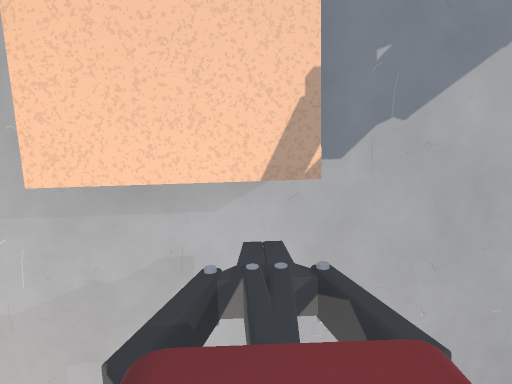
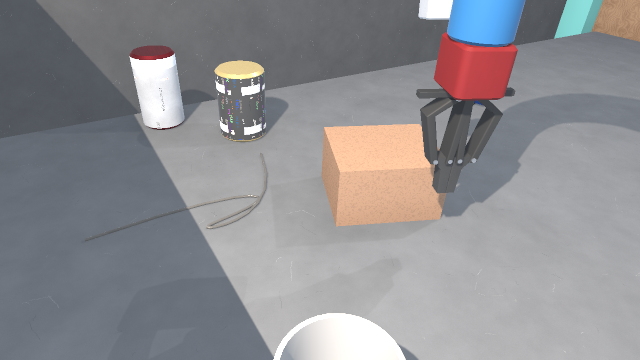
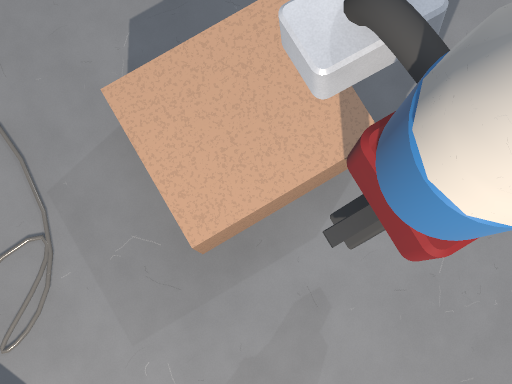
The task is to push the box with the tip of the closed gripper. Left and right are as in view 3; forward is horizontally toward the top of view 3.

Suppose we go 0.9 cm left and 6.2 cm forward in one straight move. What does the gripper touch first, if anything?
The box
